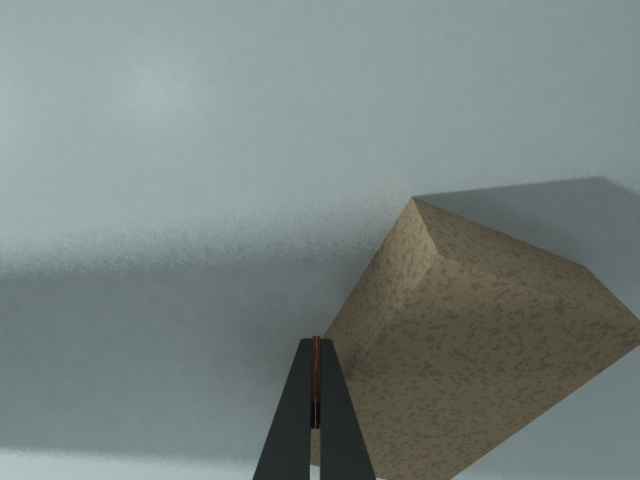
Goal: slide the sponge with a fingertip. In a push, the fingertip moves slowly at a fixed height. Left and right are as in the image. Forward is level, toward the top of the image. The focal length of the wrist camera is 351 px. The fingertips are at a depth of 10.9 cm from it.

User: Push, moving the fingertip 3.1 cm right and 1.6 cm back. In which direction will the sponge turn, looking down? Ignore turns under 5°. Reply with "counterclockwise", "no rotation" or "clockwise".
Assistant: no rotation

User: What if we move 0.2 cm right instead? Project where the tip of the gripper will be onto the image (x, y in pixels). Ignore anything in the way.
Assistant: (322, 349)

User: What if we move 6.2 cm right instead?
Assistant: (516, 349)
